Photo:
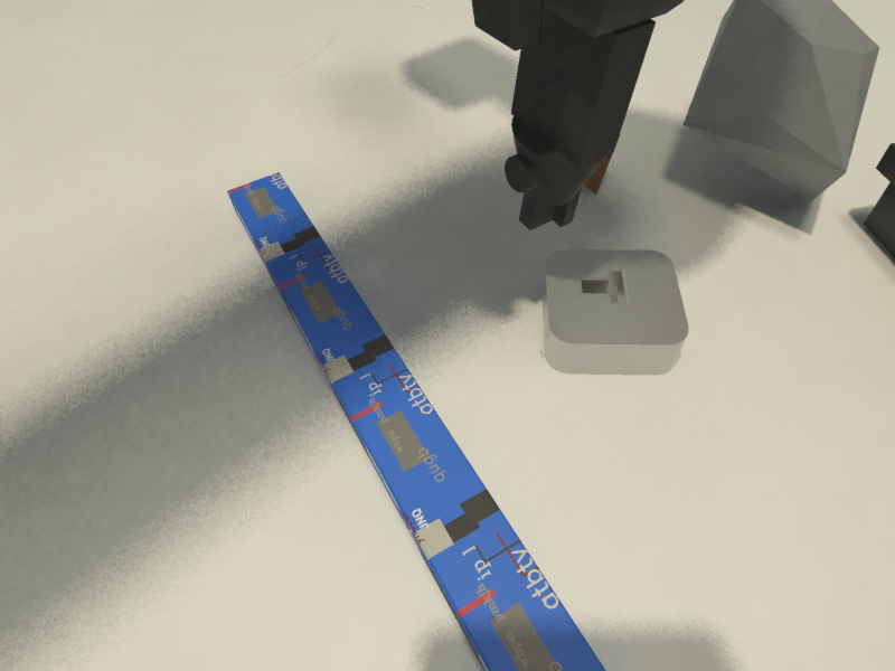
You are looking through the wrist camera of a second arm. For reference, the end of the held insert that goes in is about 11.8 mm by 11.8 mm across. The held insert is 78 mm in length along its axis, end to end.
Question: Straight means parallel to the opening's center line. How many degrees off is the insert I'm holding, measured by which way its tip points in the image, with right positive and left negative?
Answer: -6°
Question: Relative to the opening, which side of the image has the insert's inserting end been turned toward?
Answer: Left
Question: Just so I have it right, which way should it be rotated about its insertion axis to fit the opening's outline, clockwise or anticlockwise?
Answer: Clockwise
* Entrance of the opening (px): (603, 285)
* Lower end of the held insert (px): (540, 218)
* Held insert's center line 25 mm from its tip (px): (559, 137)
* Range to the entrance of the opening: 18.5 cm
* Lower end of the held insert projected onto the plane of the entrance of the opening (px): (535, 280)
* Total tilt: 6°
